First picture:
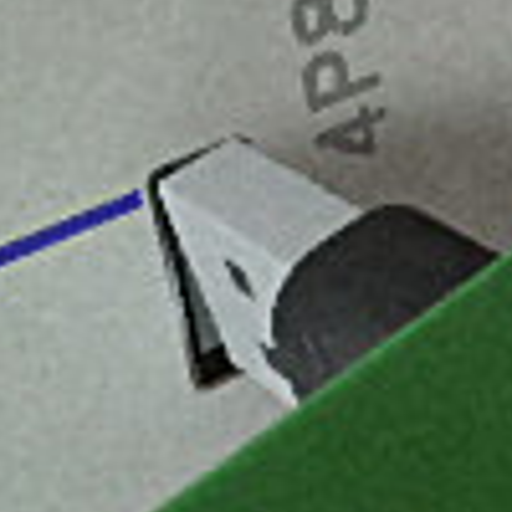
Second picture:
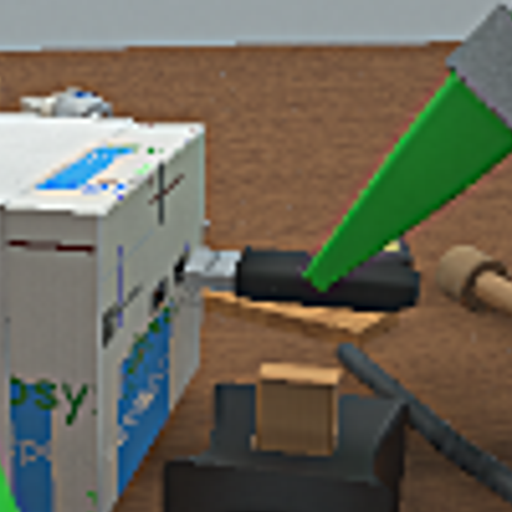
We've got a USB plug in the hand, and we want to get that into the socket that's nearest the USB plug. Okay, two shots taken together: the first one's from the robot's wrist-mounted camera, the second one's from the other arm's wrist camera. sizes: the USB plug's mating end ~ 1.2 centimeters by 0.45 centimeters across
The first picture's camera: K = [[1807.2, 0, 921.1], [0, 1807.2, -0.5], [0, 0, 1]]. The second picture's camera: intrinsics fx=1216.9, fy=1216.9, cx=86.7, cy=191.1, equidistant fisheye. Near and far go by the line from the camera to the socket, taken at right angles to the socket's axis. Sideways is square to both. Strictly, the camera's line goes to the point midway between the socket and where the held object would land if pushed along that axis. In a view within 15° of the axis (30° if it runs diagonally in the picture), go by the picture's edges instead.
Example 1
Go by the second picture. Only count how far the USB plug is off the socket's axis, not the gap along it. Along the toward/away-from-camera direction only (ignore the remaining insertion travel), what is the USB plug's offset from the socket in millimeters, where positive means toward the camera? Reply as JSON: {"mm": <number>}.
{"mm": -1.4}
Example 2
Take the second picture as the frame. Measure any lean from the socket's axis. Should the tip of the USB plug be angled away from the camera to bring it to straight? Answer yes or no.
no
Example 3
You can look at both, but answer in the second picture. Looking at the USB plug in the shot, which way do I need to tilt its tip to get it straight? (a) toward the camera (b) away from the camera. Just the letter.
a
